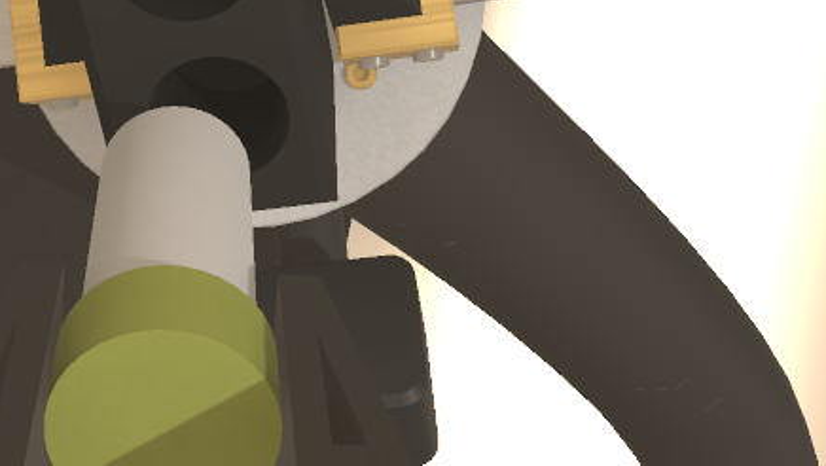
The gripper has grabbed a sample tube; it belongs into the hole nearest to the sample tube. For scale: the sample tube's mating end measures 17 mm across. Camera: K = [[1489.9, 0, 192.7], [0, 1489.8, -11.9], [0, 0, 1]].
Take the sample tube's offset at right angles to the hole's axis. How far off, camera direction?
0.7 mm too close to the camera.

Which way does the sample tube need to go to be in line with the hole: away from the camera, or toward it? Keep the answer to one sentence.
It needs to go away from the camera.

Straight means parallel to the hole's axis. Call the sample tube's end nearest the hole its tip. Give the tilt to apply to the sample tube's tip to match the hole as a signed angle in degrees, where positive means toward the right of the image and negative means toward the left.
+2°

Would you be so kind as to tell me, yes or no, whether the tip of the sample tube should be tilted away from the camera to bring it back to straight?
No

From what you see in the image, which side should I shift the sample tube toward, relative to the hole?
The right

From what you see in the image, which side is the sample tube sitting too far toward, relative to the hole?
The left
